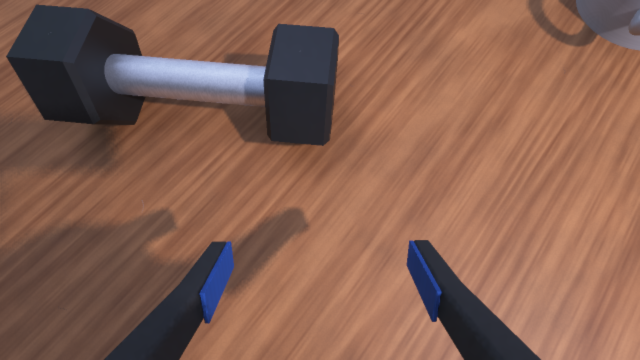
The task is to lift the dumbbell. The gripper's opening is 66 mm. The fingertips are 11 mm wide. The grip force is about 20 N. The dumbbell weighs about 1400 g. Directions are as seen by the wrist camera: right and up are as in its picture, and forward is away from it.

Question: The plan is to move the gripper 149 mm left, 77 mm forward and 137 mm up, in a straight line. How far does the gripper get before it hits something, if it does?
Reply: About 130 mm

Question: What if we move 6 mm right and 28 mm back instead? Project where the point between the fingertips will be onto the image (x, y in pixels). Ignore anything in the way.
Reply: [340, 277]

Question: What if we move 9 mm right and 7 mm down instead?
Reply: [344, 270]

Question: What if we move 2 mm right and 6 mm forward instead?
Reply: [325, 250]

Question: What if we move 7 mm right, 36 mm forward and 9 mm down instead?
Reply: [333, 253]

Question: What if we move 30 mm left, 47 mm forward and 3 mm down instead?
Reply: [264, 236]

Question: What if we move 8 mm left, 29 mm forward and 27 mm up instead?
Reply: [304, 181]

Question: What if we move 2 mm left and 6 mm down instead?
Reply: [314, 270]

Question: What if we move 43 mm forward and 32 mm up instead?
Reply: [320, 172]
